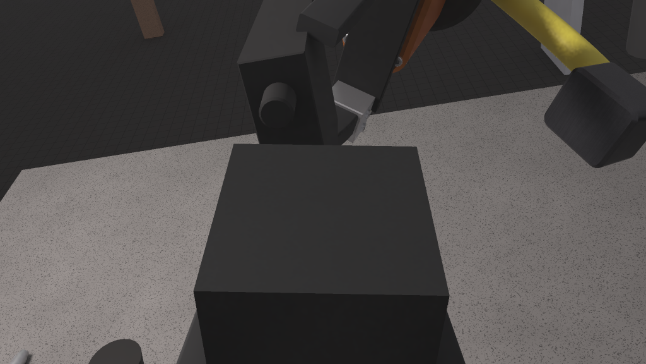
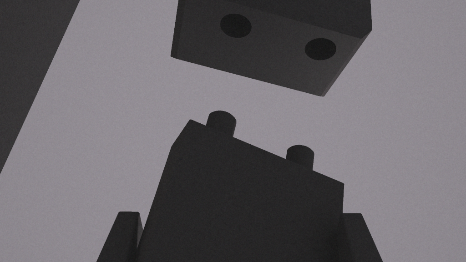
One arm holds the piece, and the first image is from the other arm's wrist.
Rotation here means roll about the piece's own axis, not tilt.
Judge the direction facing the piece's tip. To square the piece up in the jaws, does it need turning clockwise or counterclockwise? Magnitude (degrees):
25° clockwise

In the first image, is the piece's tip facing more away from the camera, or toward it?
toward

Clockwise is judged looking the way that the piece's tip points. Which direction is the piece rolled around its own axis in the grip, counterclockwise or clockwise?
clockwise

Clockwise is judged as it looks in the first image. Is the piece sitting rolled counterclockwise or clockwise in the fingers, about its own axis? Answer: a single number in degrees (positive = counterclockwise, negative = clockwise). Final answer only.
25
